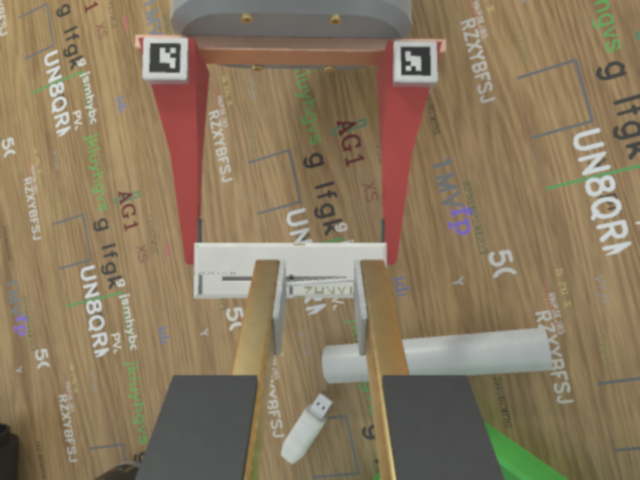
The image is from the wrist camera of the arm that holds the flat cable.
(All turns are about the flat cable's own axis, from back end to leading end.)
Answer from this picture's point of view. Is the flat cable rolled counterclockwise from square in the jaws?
Yes

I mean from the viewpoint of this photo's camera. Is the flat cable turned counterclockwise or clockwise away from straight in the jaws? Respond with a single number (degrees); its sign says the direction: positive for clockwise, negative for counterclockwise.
-4

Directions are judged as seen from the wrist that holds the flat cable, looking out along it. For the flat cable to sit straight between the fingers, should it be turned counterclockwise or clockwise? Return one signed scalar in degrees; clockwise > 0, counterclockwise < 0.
4

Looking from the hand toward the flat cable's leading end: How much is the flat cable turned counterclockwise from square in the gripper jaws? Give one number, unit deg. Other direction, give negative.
4
